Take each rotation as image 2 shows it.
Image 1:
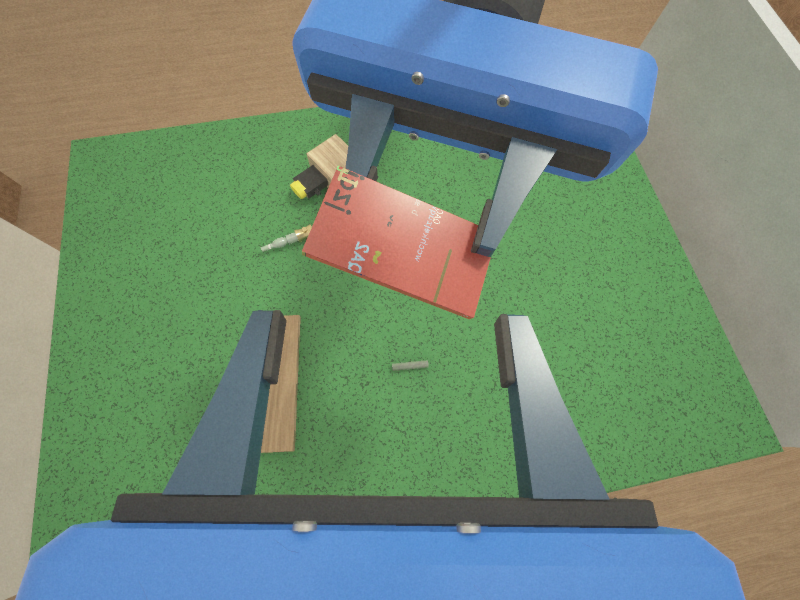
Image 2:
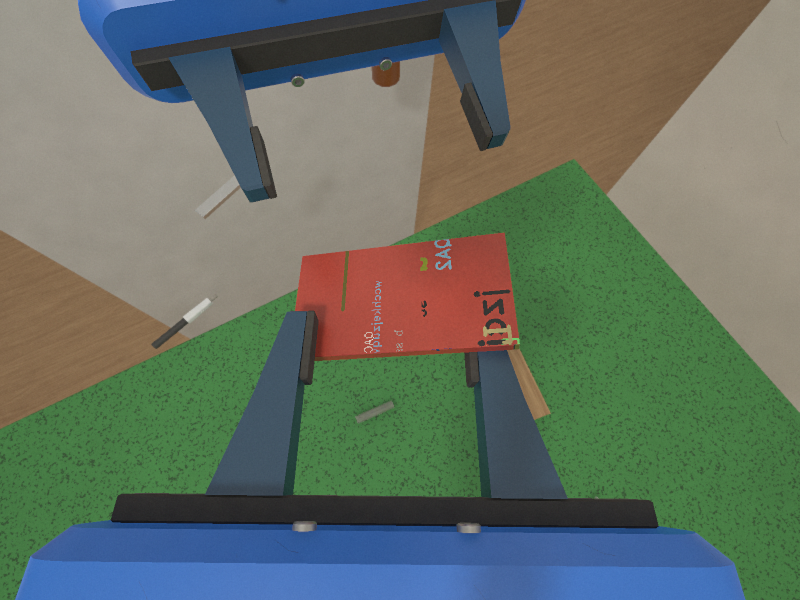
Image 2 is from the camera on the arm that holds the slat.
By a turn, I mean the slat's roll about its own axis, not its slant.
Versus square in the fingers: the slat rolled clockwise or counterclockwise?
Counterclockwise
